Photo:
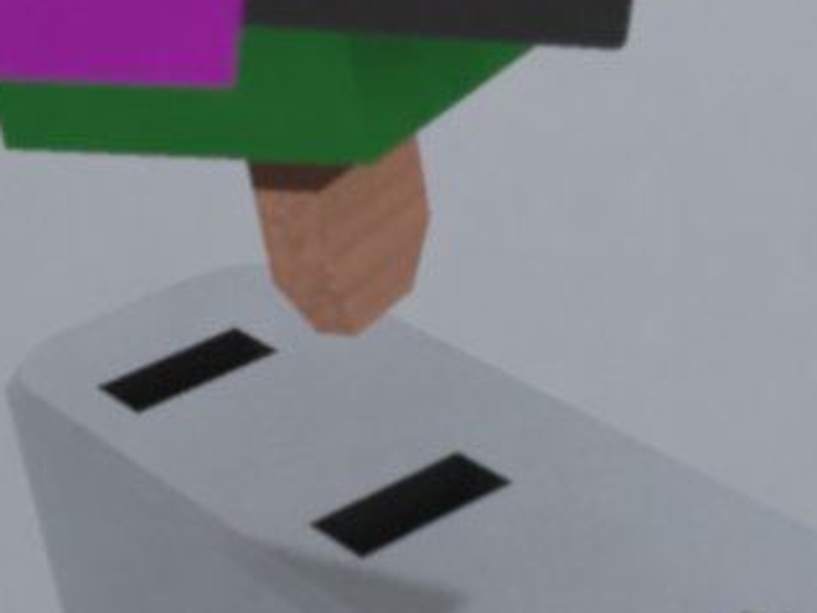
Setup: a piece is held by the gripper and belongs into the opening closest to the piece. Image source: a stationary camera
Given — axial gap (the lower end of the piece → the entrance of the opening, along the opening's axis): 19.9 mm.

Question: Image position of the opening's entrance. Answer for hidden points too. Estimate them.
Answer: [411, 503]
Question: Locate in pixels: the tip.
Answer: [365, 311]
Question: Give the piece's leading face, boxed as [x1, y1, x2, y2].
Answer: [317, 287, 412, 336]
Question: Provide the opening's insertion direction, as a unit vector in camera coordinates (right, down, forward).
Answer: [0.12, 0.81, 0.57]
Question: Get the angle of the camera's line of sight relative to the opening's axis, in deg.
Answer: 59°
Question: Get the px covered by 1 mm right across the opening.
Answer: 11.2
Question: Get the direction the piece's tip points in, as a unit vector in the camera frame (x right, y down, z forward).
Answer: [0.17, 0.84, 0.52]
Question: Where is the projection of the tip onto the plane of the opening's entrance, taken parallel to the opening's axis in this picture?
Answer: [395, 511]
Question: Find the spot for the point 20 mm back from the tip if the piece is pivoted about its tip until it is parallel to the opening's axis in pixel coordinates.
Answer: [330, 84]
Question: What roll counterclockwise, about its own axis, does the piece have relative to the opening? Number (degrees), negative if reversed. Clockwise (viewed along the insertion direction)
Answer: 23
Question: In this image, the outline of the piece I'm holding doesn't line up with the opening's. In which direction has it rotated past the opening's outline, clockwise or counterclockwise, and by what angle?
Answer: Counterclockwise, 23°.
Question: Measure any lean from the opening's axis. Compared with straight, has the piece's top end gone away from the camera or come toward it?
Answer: Away
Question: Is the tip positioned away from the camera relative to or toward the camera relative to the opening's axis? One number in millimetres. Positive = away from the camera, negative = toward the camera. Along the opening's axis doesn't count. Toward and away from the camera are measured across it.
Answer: -1
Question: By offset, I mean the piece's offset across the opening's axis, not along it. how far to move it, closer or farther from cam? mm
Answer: farther, 1 mm
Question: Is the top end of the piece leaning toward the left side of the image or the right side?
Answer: Left side
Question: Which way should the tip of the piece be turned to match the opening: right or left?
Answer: Left
